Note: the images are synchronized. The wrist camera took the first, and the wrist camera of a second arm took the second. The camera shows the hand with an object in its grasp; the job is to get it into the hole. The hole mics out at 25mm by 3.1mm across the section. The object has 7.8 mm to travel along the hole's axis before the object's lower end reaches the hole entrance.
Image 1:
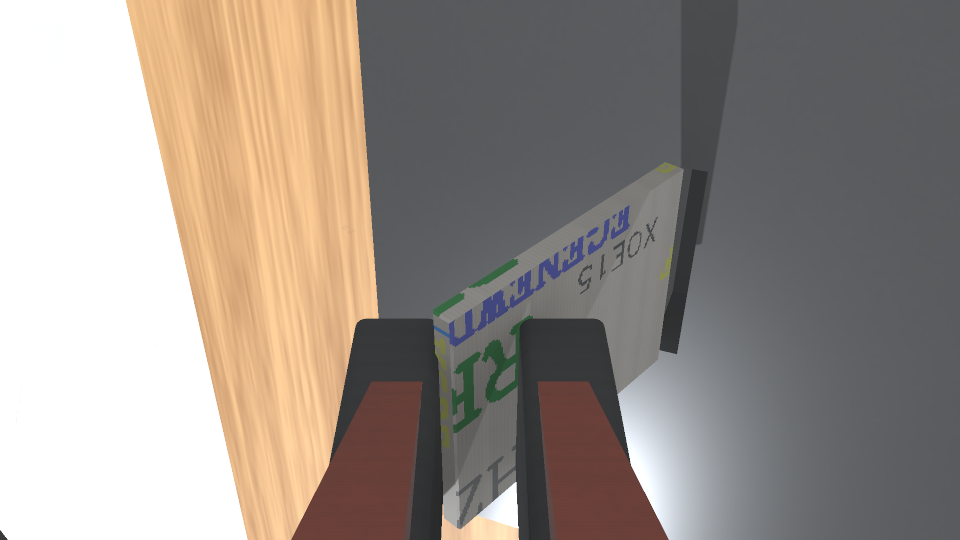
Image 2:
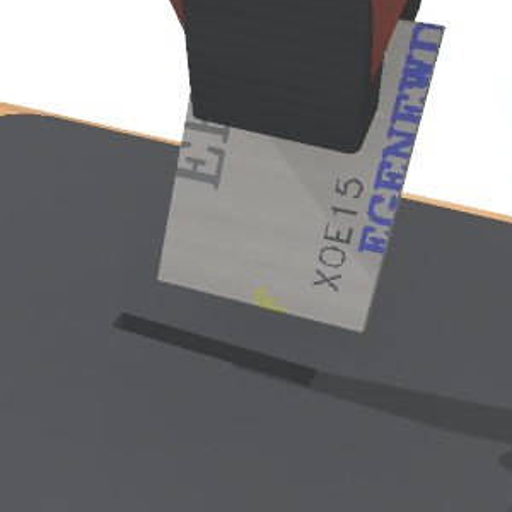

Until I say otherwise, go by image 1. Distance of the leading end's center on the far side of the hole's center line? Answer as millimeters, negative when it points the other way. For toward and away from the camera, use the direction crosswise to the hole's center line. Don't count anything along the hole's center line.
-4.6
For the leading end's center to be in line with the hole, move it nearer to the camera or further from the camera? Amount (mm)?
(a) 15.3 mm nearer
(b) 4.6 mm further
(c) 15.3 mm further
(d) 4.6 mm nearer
b
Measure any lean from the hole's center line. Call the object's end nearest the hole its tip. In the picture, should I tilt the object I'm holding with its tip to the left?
Yes
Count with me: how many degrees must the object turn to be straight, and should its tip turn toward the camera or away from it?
5 degrees, away from the camera.
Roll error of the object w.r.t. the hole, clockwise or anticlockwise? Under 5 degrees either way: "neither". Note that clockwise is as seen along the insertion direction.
neither
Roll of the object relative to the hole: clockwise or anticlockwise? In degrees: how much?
anticlockwise, 1 degree
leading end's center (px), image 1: [662, 266]
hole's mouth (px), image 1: [677, 266]
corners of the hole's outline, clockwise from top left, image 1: [679, 166], [708, 171], [677, 354], [651, 348]
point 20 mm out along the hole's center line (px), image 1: [637, 375]
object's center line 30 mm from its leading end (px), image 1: [462, 417]
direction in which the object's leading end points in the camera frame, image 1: [0.68, -0.43, 0.59]
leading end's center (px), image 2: [258, 304]
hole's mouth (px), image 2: [211, 347]
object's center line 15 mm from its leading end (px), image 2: [286, 173]
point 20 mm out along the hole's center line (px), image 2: [225, 208]
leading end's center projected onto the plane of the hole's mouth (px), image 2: [251, 355]
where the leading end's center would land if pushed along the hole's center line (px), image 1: [676, 229]
